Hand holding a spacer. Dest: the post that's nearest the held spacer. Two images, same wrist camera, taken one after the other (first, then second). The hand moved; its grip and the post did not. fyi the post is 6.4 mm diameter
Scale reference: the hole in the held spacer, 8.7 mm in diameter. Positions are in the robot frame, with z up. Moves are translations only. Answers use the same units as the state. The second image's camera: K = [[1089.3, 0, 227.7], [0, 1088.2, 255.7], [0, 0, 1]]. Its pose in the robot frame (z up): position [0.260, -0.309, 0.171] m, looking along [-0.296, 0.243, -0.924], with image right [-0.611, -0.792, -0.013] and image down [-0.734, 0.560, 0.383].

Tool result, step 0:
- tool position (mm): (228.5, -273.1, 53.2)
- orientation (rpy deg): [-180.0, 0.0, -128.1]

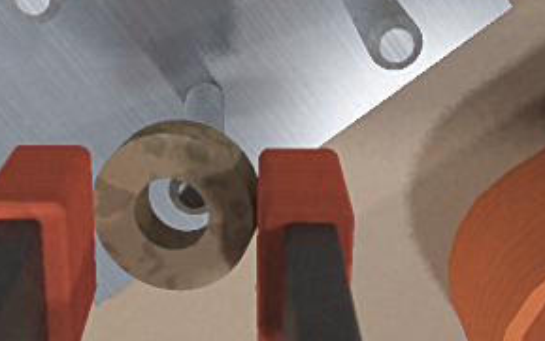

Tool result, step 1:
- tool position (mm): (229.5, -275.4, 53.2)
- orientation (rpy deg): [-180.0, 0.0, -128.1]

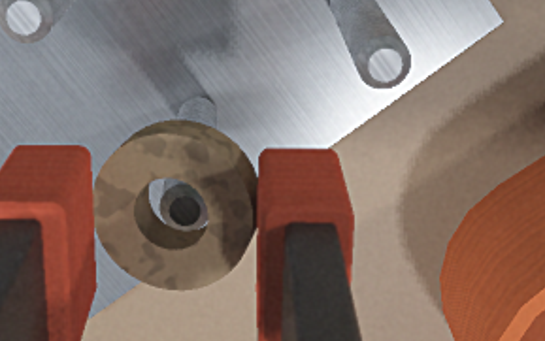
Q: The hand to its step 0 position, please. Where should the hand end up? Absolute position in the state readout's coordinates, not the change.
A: (228.5, -273.1, 53.2)
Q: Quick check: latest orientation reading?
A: [-180.0, 0.0, -128.1]
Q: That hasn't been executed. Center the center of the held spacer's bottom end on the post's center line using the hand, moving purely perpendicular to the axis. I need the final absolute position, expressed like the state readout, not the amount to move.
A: (227.5, -273.8, 53.2)
